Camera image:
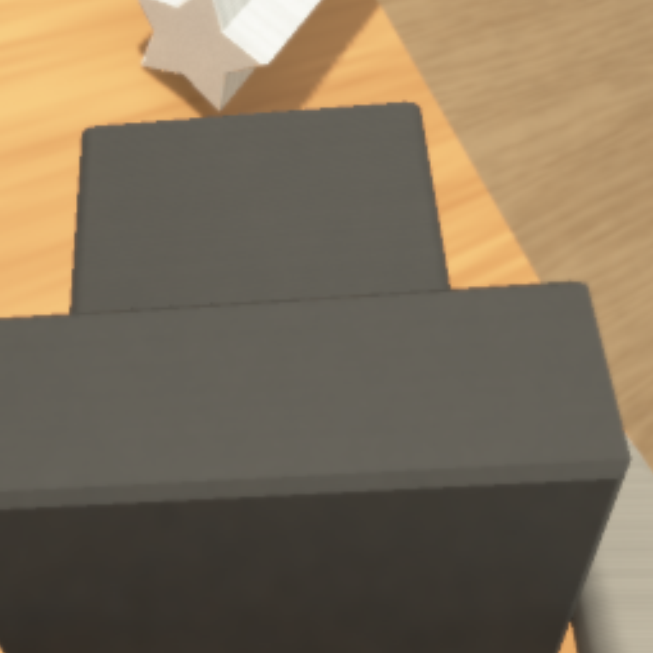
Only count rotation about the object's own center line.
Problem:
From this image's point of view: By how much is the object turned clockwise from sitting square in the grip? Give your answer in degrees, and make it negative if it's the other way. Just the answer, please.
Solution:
-7
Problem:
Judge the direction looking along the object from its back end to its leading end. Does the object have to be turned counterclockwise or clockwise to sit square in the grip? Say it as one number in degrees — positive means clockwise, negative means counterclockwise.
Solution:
+7
